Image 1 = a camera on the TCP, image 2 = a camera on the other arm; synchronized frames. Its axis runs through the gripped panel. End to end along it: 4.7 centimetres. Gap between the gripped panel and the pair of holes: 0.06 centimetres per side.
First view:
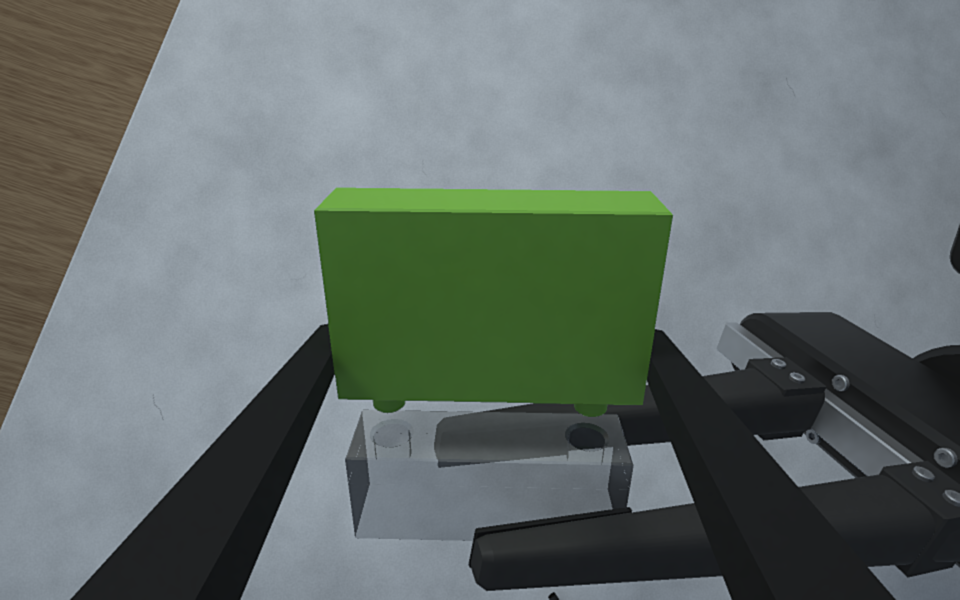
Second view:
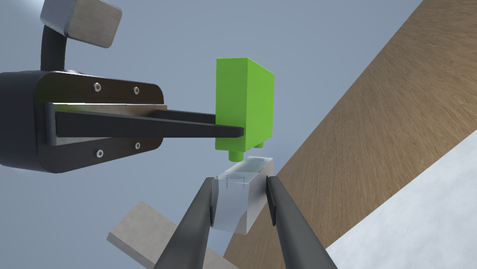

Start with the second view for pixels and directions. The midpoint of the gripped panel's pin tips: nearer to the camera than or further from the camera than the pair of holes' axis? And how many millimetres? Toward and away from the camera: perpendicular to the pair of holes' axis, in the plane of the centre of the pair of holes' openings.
0.0 mm

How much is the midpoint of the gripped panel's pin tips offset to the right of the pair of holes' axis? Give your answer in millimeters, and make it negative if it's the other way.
0.0
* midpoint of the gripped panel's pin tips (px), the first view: (489, 406)
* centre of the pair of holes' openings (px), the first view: (489, 434)
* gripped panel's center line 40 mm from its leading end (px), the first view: (492, 234)
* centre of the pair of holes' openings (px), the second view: (248, 166)
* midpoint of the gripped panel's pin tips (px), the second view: (248, 153)
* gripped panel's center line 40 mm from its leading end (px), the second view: (250, 80)
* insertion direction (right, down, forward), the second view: [-0.02, 0.99, 0.11]
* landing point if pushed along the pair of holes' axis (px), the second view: (248, 166)
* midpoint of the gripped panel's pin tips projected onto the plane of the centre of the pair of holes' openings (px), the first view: (489, 434)

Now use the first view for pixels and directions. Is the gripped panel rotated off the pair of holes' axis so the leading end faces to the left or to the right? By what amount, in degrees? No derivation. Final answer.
0.0 deg
